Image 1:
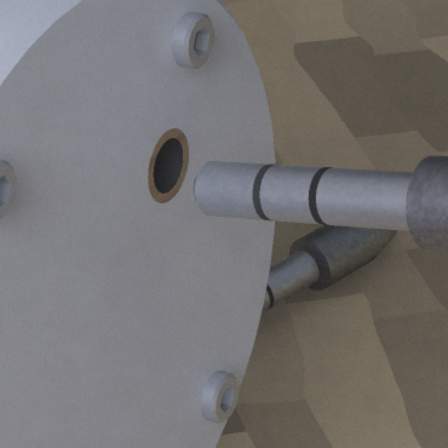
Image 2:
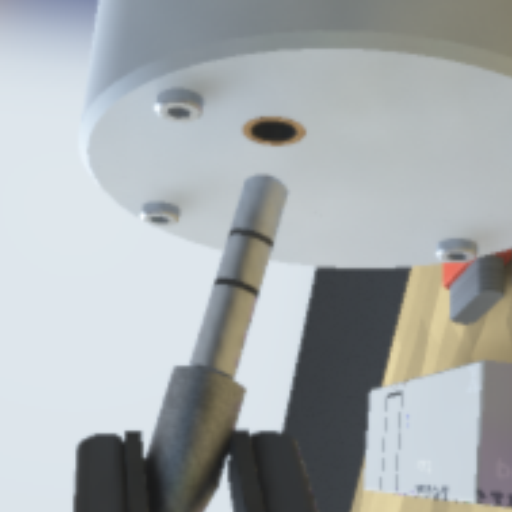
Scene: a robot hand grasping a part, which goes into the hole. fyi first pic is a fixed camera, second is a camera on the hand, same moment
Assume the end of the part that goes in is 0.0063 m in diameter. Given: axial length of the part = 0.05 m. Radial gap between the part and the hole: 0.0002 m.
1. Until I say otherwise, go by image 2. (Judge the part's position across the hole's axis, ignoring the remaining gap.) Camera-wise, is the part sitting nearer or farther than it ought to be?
farther

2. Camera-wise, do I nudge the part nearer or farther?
nearer

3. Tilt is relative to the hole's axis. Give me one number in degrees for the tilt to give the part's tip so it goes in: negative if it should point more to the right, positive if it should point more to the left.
+11°

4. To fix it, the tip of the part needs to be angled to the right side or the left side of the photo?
It needs to be angled to the left side.
